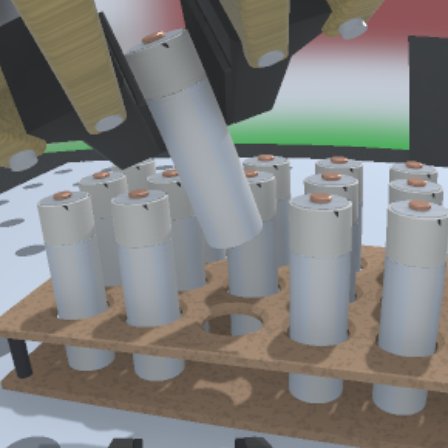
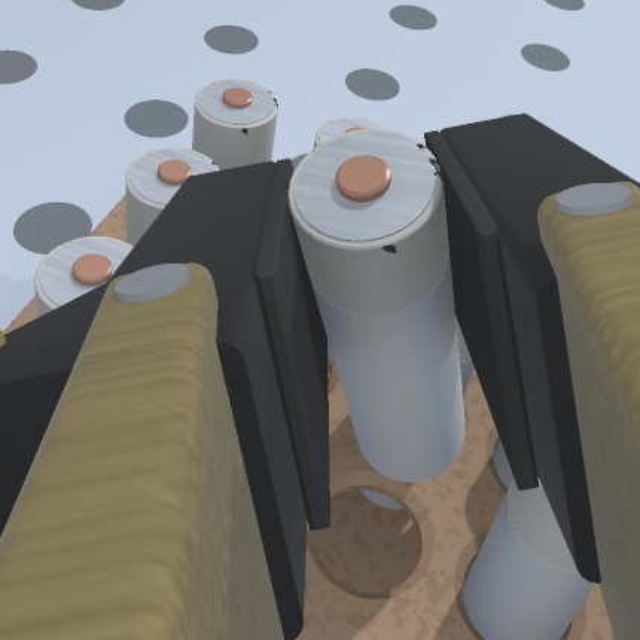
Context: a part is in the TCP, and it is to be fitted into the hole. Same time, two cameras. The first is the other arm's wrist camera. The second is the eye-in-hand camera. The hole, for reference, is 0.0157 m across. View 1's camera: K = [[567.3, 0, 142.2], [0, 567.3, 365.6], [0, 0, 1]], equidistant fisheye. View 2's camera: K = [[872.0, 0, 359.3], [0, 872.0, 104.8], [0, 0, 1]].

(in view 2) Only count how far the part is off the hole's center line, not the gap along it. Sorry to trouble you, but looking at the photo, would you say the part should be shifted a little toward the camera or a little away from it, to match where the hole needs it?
toward

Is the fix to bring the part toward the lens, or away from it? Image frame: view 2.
Toward the lens, 2.7 mm.

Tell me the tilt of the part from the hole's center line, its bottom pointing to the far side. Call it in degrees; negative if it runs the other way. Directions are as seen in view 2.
13.7

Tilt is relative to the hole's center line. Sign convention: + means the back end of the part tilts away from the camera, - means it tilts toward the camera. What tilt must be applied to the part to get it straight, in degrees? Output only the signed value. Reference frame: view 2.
+13.7

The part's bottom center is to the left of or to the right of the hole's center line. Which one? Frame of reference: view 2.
right
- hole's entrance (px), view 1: (232, 318)
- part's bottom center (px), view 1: (235, 233)
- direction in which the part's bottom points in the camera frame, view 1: [0.40, 0.71, 0.58]
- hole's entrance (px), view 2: (370, 531)
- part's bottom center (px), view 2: (410, 428)
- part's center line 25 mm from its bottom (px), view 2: (391, 327)
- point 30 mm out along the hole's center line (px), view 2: (409, 404)
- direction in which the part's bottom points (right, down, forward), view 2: [0.13, 0.71, 0.70]
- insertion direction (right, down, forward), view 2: [-0.16, 0.80, 0.58]
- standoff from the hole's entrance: 21.9 mm
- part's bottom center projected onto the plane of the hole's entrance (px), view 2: (382, 516)
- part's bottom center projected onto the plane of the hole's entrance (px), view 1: (239, 313)
